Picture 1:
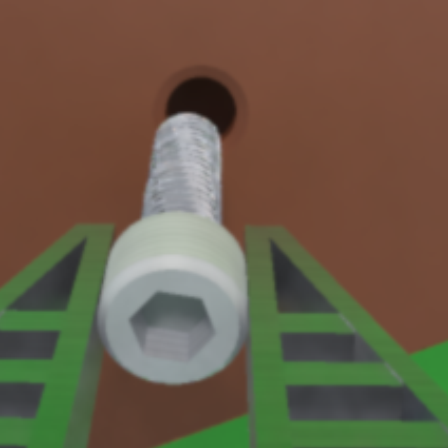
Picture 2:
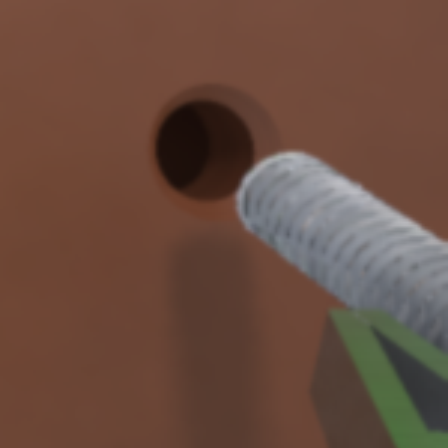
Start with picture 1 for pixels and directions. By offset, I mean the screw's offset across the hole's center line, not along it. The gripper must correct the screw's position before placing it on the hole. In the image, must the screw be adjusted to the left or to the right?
To the right
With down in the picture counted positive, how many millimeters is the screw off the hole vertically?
1.8 mm
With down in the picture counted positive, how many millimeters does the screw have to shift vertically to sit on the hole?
-1.8 mm
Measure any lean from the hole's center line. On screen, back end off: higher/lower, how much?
Lower, 19.8°
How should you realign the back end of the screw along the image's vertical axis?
Tilt it up
